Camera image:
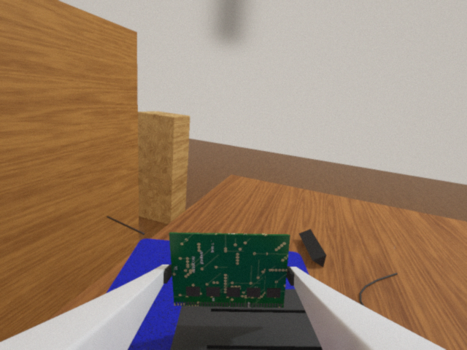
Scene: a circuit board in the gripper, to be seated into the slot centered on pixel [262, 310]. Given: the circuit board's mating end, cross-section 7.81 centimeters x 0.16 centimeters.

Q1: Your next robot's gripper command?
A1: Move the circuit board 2.48 cm to the right and 1.15 cm away from the viewer. Then push it straight in.
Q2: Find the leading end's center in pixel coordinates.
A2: [228, 306]
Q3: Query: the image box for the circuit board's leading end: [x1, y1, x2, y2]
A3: [176, 304, 281, 308]
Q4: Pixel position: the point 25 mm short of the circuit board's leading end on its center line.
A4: [229, 277]
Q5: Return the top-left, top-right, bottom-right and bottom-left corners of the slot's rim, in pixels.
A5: [212, 308], [312, 310], [313, 312], [211, 311]
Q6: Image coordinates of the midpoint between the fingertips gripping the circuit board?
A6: [229, 270]
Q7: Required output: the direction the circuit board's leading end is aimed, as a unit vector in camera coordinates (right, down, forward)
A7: [-0.01, 0.95, 0.30]
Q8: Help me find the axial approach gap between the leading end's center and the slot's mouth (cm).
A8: 1.37
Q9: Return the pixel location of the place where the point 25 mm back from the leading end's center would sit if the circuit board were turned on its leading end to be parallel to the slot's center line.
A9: [229, 277]
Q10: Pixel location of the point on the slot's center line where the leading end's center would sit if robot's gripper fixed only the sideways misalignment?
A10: [263, 296]
